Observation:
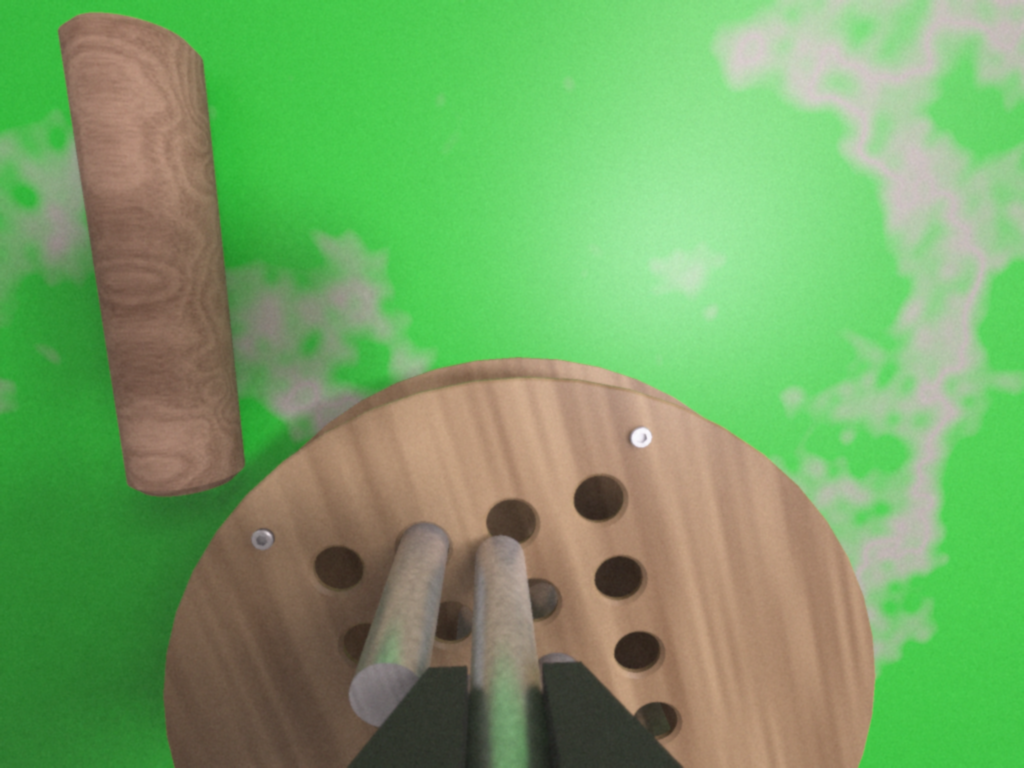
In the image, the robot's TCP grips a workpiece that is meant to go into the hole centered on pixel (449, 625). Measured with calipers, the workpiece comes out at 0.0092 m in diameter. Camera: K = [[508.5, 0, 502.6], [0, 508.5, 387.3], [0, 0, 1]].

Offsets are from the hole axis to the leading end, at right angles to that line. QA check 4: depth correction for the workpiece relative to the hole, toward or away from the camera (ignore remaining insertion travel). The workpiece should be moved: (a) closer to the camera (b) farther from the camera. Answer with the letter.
b
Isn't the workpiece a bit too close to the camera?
Yes
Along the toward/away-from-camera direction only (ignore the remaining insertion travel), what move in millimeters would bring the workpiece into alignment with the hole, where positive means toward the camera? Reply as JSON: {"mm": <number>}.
{"mm": -15.6}
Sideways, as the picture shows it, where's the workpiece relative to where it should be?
Too far right
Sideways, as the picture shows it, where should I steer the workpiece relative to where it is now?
Further left
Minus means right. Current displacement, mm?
-9.1 mm
